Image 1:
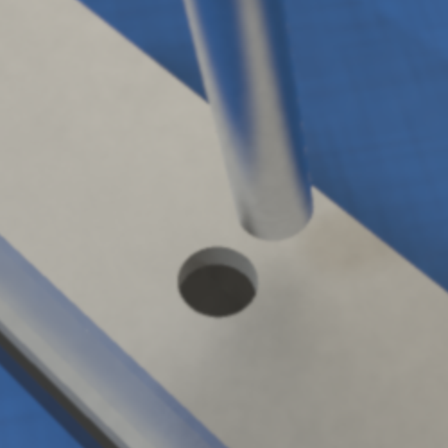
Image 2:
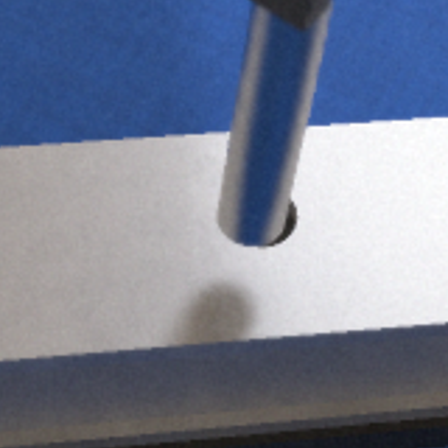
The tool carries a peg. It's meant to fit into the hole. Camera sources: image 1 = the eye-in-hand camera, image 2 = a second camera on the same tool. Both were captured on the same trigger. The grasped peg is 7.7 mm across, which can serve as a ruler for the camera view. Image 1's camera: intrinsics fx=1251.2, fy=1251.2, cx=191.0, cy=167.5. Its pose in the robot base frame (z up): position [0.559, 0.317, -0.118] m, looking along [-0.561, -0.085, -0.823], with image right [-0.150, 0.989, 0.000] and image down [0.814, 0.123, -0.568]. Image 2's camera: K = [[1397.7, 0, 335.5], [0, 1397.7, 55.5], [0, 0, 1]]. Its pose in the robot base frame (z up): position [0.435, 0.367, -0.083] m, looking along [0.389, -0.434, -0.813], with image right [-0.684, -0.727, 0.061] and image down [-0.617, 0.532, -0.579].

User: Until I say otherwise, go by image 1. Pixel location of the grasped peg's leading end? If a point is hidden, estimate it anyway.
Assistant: [275, 211]
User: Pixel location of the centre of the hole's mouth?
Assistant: [217, 281]
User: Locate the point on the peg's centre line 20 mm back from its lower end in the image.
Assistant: [251, 88]
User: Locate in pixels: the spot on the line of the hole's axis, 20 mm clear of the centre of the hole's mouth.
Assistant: [221, 172]
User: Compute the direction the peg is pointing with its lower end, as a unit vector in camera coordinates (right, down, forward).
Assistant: [0.16, 0.56, 0.81]
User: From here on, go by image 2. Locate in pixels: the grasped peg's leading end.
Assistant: [250, 222]
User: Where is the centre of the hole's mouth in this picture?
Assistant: [262, 216]
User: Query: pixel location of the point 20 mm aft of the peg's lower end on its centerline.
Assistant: [272, 109]
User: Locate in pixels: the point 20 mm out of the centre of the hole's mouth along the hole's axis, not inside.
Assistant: [265, 127]
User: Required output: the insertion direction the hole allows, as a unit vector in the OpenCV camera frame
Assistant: [-0.06, 0.58, 0.81]
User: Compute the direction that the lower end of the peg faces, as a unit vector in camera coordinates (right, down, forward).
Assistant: [-0.16, 0.67, 0.73]
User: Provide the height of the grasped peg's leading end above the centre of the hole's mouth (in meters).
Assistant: 0.0093 m
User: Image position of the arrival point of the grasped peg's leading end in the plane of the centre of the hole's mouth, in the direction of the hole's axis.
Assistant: [249, 260]
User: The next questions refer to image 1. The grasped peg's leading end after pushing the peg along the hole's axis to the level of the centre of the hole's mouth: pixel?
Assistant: [270, 259]
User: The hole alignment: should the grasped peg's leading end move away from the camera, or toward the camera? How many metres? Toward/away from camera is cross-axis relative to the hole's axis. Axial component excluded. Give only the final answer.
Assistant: Toward, 0.0031 m
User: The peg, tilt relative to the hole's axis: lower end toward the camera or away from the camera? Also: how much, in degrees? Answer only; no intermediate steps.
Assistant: Away, 1°
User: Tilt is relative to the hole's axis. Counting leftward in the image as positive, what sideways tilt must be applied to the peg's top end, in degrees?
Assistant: -9°
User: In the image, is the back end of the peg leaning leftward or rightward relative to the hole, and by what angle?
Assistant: Leftward, 9°
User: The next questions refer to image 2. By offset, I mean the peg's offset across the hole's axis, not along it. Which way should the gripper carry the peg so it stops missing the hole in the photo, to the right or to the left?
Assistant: It should carry it to the right.
